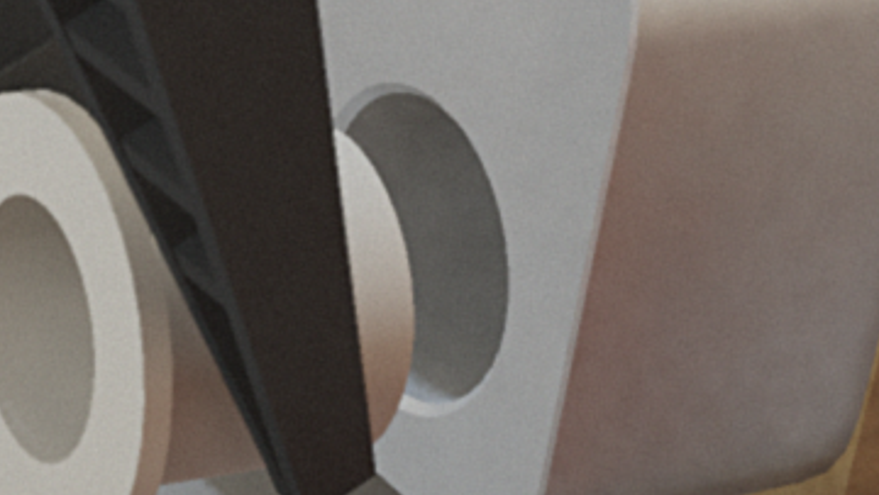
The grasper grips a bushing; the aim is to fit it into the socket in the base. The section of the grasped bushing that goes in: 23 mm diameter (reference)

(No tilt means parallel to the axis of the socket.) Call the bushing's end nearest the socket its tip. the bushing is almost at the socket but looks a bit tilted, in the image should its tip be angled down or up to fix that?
its tip should be angled up.

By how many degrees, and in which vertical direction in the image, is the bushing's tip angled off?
1.9° down

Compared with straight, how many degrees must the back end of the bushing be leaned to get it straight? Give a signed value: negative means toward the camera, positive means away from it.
-2.7°

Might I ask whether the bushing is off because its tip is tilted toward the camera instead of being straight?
Yes

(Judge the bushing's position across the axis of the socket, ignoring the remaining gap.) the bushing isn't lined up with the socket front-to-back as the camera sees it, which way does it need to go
back, away from the camera

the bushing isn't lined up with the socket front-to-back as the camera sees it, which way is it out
forward, toward the camera

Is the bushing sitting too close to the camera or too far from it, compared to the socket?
Too close
